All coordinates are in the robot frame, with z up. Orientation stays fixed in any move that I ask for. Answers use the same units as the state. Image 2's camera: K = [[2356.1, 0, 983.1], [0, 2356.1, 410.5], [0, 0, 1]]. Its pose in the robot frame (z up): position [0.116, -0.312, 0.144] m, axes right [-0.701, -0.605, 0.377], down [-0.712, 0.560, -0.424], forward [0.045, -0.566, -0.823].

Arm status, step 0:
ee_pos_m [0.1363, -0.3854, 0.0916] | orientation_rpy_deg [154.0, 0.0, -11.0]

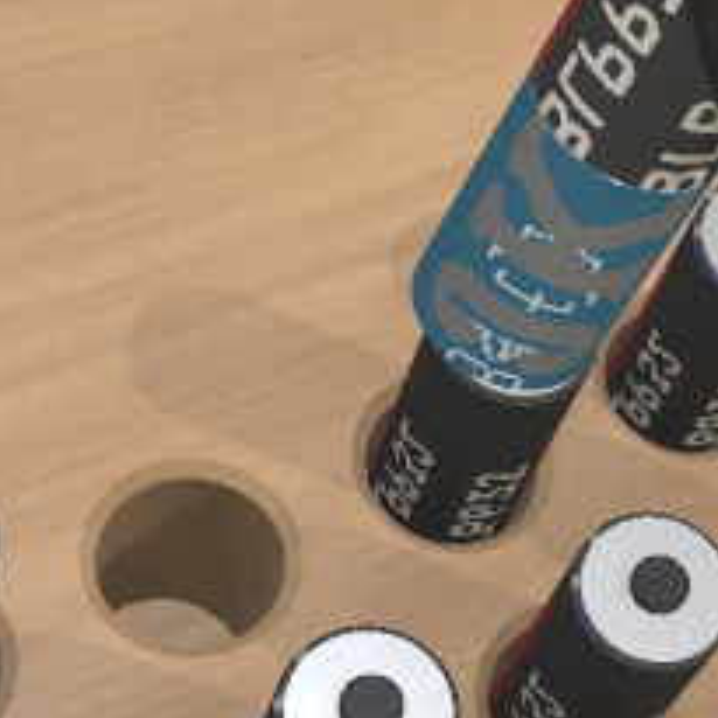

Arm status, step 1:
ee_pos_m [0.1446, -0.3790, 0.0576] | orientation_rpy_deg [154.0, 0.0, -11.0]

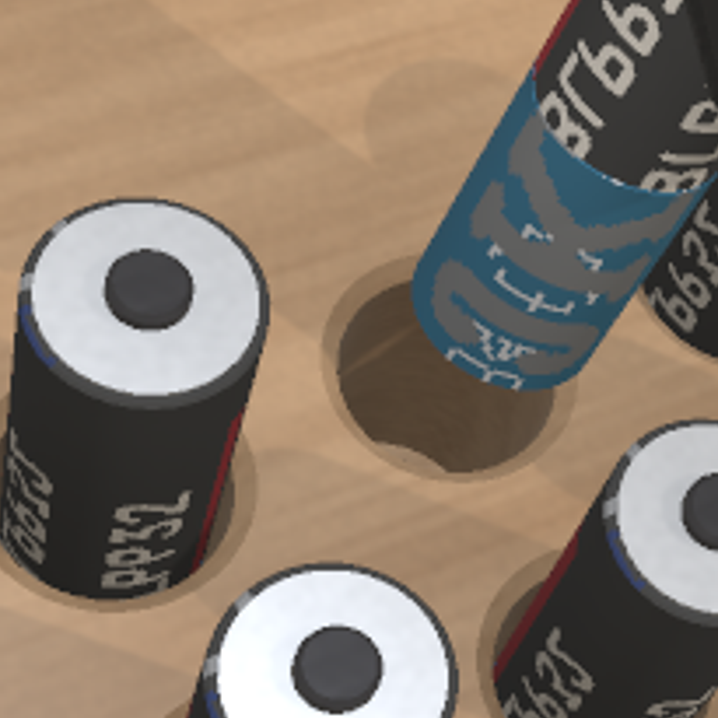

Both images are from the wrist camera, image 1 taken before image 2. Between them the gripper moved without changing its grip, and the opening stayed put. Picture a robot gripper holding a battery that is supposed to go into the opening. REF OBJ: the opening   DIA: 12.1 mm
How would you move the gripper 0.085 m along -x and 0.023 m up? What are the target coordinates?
[0.0596, -0.3790, 0.0806]
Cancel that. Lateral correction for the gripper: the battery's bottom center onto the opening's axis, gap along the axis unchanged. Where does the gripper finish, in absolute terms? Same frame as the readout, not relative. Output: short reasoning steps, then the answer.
Now at [0.1446, -0.3790, 0.0576]
Move by [0.0002, 0.0026, 0.0000]
x: 0.1446 + 0.0002 = 0.1448
y: -0.3790 + 0.0026 = -0.3764
z: 0.0576 + 0.0000 = 0.0576
Answer: [0.1448, -0.3764, 0.0576]
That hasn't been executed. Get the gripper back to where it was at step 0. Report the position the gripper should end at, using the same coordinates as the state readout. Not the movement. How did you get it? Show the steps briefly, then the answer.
Now at [0.1446, -0.3790, 0.0576]
Move by [-0.0083, -0.0064, 0.0340]
x: 0.1446 - 0.0083 = 0.1363
y: -0.3790 - 0.0064 = -0.3854
z: 0.0576 + 0.0340 = 0.0916
Answer: [0.1363, -0.3854, 0.0916]
